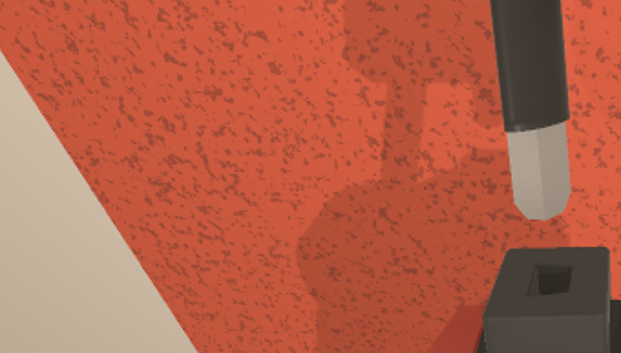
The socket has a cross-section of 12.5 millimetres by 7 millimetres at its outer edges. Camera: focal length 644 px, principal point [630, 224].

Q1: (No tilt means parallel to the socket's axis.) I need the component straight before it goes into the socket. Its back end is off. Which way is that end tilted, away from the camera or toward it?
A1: Away from the camera.

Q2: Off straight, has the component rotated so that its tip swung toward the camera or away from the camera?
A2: Toward the camera

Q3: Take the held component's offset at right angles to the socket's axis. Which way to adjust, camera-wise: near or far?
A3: Near.

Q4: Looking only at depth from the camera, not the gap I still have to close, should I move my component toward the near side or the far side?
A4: Toward the near side.

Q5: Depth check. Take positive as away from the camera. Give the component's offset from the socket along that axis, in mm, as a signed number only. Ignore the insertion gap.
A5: +4.8
